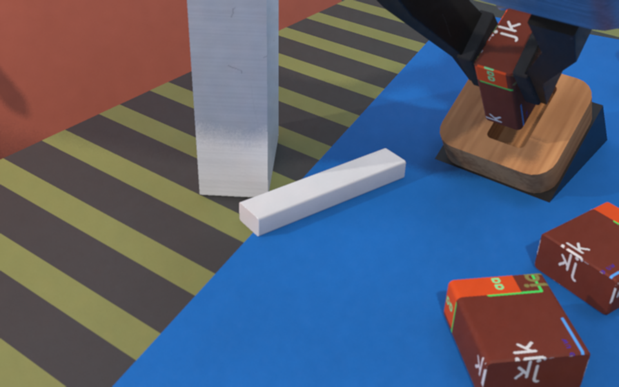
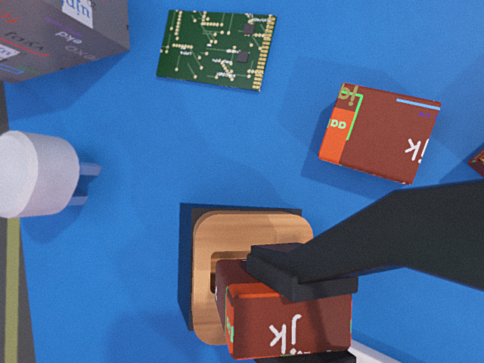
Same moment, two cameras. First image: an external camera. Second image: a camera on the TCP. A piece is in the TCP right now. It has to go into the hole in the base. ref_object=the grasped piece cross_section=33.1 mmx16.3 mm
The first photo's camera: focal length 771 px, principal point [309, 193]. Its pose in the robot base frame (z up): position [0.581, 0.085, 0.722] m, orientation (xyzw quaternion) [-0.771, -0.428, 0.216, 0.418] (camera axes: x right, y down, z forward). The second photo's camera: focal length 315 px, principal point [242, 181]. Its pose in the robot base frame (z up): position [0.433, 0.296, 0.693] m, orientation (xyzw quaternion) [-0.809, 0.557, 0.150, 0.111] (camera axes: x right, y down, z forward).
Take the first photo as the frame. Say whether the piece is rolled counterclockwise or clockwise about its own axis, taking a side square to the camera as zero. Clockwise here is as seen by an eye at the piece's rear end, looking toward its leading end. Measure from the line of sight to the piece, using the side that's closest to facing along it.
Clockwise
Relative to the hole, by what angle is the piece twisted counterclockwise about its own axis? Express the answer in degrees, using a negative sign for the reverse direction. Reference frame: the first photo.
0
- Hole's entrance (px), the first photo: [522, 111]
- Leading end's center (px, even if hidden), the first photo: [520, 94]
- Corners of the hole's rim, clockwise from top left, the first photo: [521, 75], [558, 86], [522, 149], [485, 136]
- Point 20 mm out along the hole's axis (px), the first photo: [518, 84]
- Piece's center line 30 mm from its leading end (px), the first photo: [514, 49]
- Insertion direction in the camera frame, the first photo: [0.31, 0.47, 0.83]
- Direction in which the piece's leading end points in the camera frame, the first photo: [0.31, 0.47, 0.83]
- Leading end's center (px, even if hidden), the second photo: [259, 280]
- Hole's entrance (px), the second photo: [251, 271]
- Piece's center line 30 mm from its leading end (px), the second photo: [284, 312]
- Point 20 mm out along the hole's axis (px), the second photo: [263, 287]
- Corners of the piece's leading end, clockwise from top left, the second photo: [217, 260], [299, 258], [298, 298], [216, 302]
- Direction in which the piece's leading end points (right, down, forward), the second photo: [-0.19, 0.00, 0.98]
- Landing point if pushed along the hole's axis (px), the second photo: [251, 270]
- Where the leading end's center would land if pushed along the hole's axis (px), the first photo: [522, 111]
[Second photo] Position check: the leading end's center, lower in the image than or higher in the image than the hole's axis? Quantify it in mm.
Higher, 0.4 mm
